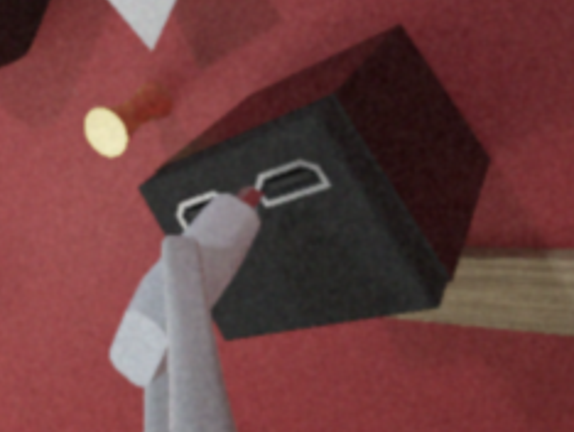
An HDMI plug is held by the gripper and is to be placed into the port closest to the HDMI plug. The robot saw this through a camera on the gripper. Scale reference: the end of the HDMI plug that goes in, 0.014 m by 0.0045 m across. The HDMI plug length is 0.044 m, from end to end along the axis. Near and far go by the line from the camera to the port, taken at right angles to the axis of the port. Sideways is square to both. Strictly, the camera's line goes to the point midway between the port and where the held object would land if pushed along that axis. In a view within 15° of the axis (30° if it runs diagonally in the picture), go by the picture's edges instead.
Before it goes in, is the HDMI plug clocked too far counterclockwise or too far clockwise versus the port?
counterclockwise

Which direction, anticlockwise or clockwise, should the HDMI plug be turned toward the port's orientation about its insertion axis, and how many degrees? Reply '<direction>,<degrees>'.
clockwise,34

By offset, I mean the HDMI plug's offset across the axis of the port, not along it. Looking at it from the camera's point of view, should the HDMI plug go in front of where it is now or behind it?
front

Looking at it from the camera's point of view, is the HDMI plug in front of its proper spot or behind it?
behind

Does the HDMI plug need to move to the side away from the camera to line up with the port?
No

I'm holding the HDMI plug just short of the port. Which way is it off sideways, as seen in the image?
Left.

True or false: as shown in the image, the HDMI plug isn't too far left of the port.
False

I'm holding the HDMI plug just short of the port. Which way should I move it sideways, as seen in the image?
Right.

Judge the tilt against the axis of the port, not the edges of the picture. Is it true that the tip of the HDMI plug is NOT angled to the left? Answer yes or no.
no
